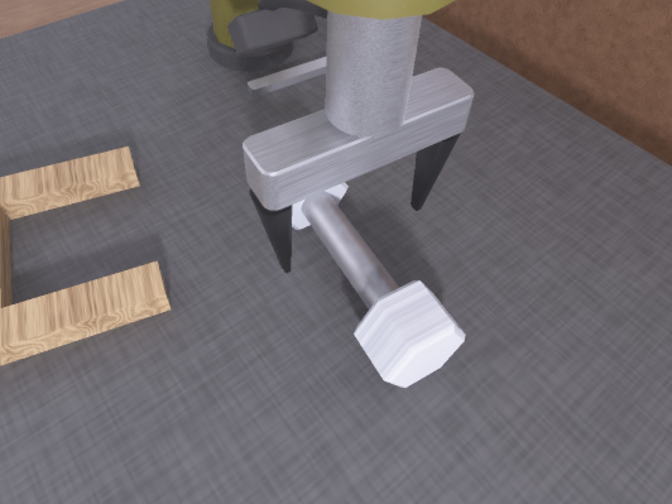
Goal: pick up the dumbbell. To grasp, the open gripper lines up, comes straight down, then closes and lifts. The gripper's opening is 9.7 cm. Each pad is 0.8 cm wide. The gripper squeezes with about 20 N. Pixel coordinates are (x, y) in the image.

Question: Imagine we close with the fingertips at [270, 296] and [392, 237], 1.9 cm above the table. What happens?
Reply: It's held firmly, and lifts cleanly.
